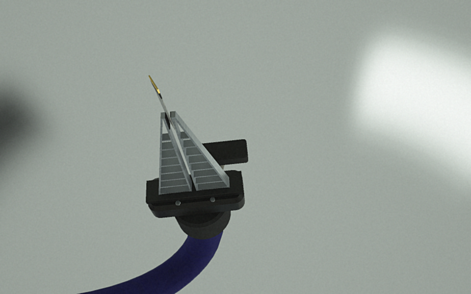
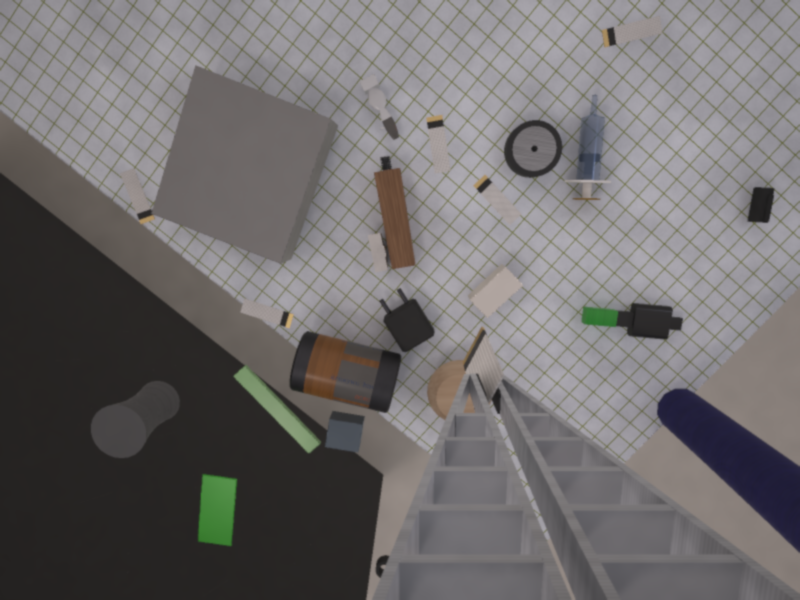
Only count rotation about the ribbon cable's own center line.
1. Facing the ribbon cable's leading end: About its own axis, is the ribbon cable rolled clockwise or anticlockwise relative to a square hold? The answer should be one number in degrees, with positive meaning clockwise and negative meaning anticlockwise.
-26
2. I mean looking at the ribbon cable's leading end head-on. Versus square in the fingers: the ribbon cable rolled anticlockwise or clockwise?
anticlockwise
